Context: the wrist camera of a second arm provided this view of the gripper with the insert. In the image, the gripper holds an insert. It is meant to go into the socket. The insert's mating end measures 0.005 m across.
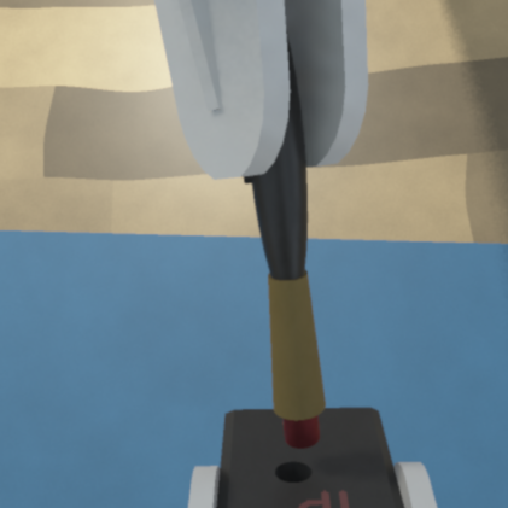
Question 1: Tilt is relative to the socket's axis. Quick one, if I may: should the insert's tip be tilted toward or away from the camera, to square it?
Toward

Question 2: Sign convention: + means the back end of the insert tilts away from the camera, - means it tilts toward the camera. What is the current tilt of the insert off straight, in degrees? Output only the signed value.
-2

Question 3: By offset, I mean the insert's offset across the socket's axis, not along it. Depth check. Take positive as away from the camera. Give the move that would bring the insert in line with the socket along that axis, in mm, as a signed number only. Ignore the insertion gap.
-1

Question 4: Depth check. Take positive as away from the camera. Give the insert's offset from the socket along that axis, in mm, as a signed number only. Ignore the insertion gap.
+1

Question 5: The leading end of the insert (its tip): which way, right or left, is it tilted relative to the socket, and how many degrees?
Right, 4°

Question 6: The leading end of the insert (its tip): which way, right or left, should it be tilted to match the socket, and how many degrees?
Left, 4°

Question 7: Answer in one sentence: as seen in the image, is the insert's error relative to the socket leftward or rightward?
Its error is rightward.

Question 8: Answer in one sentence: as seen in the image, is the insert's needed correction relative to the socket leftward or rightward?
Its needed correction is leftward.
